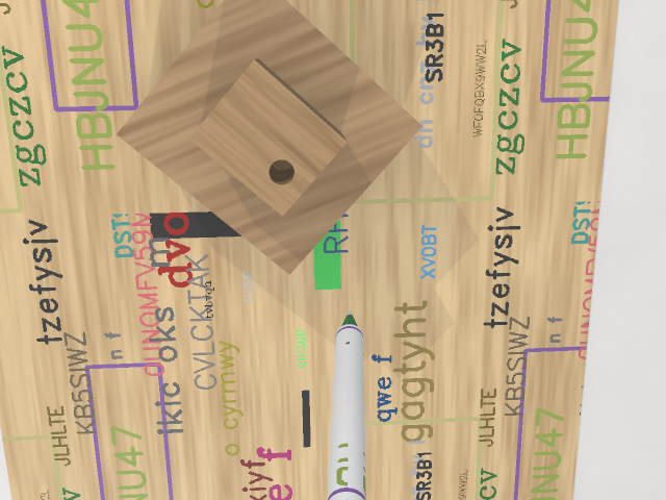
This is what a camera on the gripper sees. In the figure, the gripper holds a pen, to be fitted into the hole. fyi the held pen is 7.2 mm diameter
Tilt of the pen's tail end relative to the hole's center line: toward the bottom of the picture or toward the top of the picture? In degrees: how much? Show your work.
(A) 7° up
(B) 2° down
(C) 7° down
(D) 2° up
Leading end at [349, 312]
50 mm back along its center line: [348, 424]
If it were straight, that would be at [369, 397]
The difference has a component of 27.9 px toward the bottom of the picture
At about 4.26 px/mm, that's 27.9 / 4.26 = 6.5 mm
Its tail end leans asin(6.5 / 50) = 7° that way, so its leading end points toward the top of the picture
Final answer: C
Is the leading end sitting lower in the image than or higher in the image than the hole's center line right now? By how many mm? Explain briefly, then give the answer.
Leading end at [349, 312], hole at [281, 172]
Gap along the axis ≈ 28.7 mm
Pushed straight in, it lands at [342, 279]
Its miss has a component of 108.1 px toward the bottom of the picture
Scale that way ≈ 3.14 px/mm
Offset = 108.1 / 3.14 = 34.4 mm
Final answer: 34.4 mm lower
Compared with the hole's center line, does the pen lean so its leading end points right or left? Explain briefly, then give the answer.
Leading end at [349, 312]
50 mm back along its center line: [348, 424]
If it were straight, that would be at [369, 397]
The difference has a component of 20.6 px left
At about 4.72 px/mm, that's 20.6 / 4.72 = 4.4 mm
Its tail end leans asin(4.4 / 50) = 5° that way, so its leading end points right
Final answer: right
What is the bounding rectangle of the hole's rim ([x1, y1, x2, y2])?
[269, 159, 294, 184]
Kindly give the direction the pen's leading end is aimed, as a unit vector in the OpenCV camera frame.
[0.03, -0.40, 0.92]
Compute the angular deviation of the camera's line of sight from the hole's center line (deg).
10
